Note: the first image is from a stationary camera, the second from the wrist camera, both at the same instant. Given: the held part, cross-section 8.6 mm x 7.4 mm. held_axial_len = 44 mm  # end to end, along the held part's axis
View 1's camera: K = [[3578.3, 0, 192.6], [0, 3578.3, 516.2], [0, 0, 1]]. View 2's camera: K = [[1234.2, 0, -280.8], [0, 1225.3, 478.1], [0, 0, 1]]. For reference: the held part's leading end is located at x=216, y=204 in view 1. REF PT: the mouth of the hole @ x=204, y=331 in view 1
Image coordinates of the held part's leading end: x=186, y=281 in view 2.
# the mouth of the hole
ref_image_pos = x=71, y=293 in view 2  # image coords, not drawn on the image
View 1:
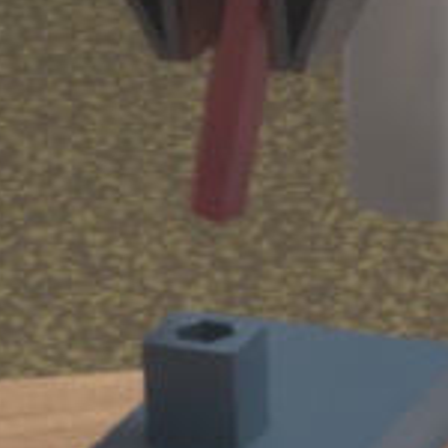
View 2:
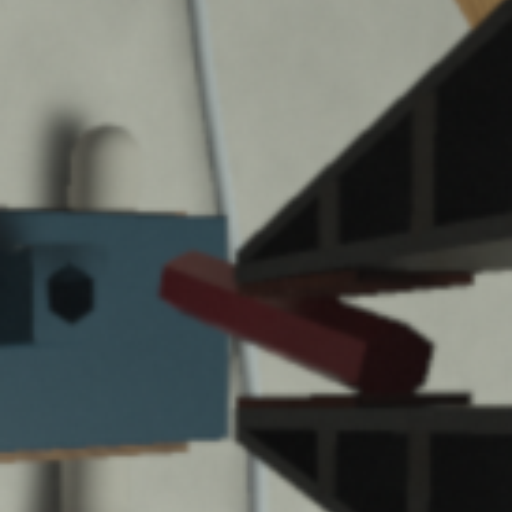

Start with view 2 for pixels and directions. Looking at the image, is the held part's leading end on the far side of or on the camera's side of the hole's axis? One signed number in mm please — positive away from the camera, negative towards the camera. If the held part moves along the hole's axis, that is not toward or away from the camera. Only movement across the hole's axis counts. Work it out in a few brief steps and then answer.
View 2: tip at x=186, y=281, hole at x=71, y=293
View 1: tip at x=216, y=204, hole at x=204, y=331
Let g be the gap along the axis, d the offset away from view 2's camera, and s the offset downward in view 2
s ≈ 0.6 mm
In view 2 it looks 14.7 mm out along the axis: 0.6 g + 0.8 d = 14.7
In view 1 it looks 17.6 mm out along the axis: 0.93 g + 0.35 d - 0.11 s = 17.6
Solving: g = 16.8 mm, d = 5.8 mm
=> 5.8

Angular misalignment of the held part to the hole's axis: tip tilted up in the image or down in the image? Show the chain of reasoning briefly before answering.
Tip at x=186, y=281
30 mm back along its center line: x=314, y=332
If it were straight, that would be at x=381, y=254
The difference has a component of 67.2 px down in the image
At about 9.09 px/mm, that's 67.2 / 9.09 = 7.4 mm
Its back end leans asin(7.4 / 30) = 14° that way, so its tip points up in the image
=> Up

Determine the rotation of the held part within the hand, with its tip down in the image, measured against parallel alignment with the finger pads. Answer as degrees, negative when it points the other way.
-16

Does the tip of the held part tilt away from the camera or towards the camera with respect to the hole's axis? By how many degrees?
Away, 17°
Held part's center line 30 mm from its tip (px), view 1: x=246, y=31
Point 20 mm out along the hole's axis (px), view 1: x=200, y=195
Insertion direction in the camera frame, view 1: [0.03, 0.91, 0.42]
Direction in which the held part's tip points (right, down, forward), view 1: [-0.13, 0.71, 0.70]
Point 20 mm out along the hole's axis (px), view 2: x=168, y=279
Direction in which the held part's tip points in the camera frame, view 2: [-0.11, -0.34, 0.94]
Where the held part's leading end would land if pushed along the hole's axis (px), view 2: x=104, y=293
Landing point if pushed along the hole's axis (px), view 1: x=220, y=316

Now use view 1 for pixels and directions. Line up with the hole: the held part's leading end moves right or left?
Left

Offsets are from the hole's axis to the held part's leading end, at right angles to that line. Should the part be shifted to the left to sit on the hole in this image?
Yes
